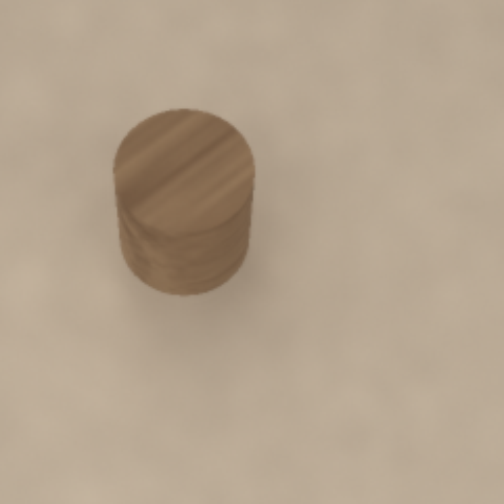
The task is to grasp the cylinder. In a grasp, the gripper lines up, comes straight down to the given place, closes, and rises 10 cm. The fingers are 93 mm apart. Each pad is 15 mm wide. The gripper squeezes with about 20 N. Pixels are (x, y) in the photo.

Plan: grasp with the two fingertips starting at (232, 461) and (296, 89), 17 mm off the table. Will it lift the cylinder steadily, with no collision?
No
